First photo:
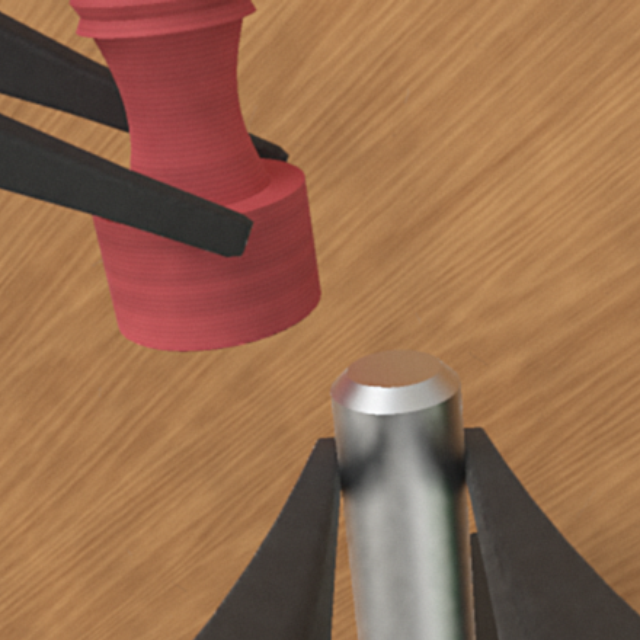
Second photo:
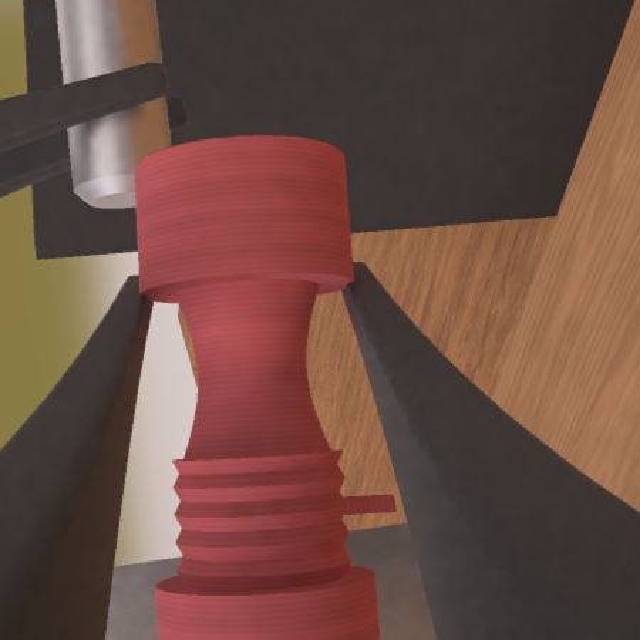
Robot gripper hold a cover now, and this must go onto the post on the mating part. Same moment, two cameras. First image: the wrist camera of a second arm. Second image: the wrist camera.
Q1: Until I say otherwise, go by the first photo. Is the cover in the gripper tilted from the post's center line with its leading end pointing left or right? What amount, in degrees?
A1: right, 1°
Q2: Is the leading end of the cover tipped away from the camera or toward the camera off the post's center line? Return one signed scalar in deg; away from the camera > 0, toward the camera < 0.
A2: 3
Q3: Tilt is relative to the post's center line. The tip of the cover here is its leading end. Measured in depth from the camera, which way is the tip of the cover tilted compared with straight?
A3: Away from the camera
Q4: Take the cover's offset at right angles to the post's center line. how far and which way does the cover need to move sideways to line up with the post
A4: 19 mm right
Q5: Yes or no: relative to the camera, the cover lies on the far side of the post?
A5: Yes
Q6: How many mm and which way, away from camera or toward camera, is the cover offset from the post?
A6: 20 mm away from the camera.
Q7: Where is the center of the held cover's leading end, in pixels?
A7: (220, 308)
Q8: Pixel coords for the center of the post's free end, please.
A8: (393, 368)
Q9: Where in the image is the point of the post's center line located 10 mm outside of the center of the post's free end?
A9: (386, 280)
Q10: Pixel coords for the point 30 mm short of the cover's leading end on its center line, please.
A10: (174, 58)
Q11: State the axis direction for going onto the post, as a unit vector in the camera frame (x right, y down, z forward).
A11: [0.08, 0.91, 0.42]
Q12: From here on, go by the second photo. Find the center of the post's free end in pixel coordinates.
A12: (125, 200)
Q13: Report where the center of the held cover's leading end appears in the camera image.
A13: (239, 164)
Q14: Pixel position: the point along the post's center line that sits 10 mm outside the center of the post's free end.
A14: (132, 270)
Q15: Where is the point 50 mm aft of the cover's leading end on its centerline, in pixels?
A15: (266, 601)
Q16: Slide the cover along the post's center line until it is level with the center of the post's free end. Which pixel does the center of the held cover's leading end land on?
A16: (237, 147)
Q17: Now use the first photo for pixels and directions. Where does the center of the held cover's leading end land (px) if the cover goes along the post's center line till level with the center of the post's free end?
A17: (223, 324)
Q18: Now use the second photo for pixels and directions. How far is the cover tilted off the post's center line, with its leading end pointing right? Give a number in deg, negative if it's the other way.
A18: 3
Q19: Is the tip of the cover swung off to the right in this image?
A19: Yes.
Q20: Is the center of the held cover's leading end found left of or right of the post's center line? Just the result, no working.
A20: right
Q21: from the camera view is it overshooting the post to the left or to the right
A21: to the right
